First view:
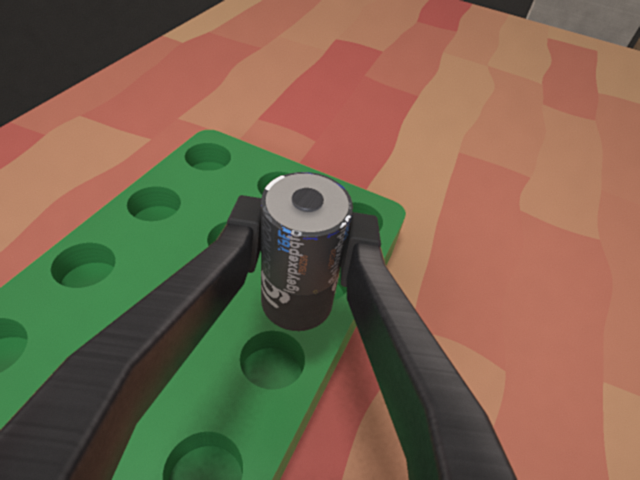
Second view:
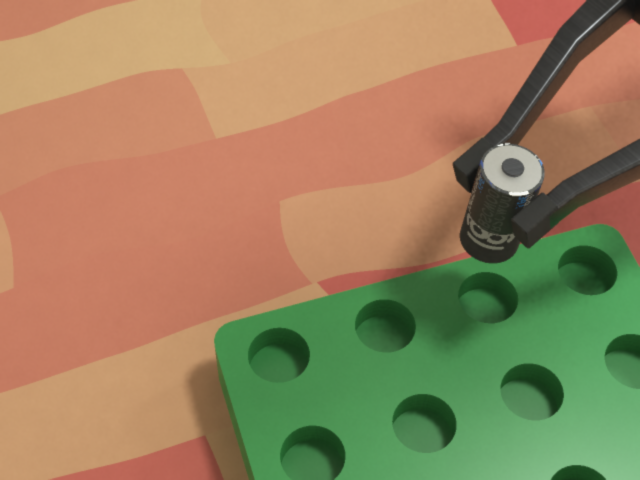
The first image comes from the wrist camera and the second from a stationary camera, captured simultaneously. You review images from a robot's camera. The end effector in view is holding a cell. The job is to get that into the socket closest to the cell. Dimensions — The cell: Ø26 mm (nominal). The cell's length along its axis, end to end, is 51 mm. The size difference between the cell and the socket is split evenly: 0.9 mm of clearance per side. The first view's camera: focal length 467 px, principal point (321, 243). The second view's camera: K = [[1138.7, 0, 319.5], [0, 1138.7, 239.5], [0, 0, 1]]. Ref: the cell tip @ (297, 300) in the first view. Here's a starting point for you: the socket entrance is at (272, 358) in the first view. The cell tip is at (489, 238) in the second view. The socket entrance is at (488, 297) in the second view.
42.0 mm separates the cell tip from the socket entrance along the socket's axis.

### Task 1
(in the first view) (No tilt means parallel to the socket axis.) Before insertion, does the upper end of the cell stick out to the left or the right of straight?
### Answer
left
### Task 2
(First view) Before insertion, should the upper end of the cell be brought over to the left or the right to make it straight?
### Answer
right
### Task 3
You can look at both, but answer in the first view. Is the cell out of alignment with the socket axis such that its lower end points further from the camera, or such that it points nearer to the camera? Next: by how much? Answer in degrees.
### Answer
Further, 2°
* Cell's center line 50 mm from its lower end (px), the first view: (307, 201)
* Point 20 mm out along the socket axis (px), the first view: (275, 333)
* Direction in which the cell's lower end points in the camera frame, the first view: [-0.10, 0.65, 0.75]
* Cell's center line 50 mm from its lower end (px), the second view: (512, 168)
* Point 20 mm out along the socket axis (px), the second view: (494, 274)
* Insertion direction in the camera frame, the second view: [-0.01, 0.56, 0.83]
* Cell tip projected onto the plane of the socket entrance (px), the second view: (476, 289)
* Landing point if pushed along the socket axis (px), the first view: (288, 358)
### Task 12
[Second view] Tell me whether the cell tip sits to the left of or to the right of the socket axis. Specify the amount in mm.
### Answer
Left, 5.9 mm
